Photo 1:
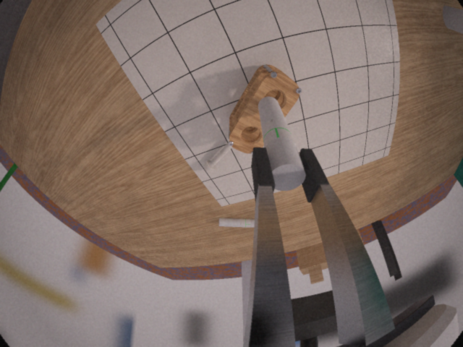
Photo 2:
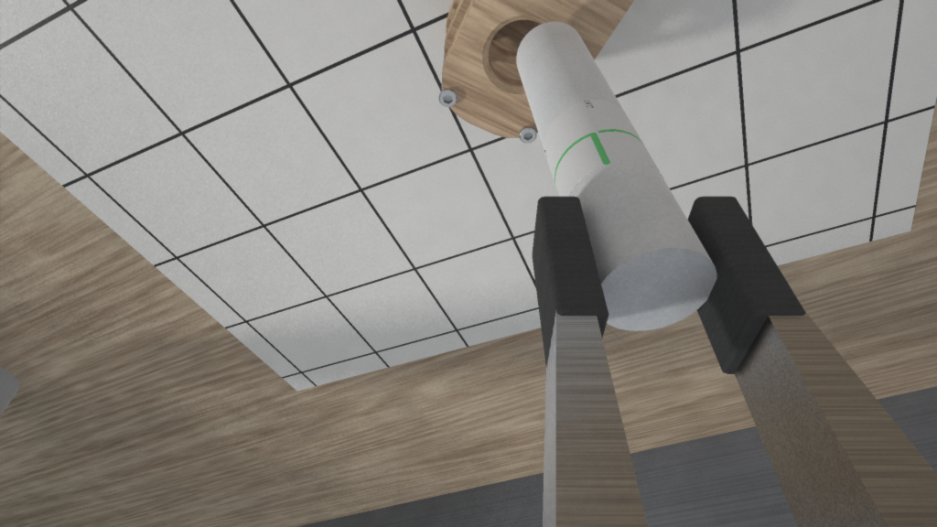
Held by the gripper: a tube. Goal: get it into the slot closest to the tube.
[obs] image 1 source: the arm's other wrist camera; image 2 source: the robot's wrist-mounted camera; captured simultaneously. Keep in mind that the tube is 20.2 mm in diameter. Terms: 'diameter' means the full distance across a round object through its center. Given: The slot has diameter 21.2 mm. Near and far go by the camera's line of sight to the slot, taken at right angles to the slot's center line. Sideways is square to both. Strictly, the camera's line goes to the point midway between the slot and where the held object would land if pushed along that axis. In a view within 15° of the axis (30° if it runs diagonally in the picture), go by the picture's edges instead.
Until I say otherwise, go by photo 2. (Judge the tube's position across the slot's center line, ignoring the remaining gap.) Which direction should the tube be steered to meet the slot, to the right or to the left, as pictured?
It should be steered to the left.
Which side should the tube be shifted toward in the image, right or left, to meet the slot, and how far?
Left, 8.1 mm
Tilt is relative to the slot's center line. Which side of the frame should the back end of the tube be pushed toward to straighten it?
Left
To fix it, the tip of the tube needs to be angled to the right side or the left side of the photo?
It needs to be angled to the right side.
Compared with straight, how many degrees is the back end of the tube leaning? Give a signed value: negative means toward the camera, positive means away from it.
+2°
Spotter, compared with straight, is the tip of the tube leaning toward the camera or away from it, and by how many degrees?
Toward the camera, 2°
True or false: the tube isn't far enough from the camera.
True
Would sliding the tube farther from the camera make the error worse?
No
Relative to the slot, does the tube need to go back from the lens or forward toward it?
Back from the lens, 1.0 mm.
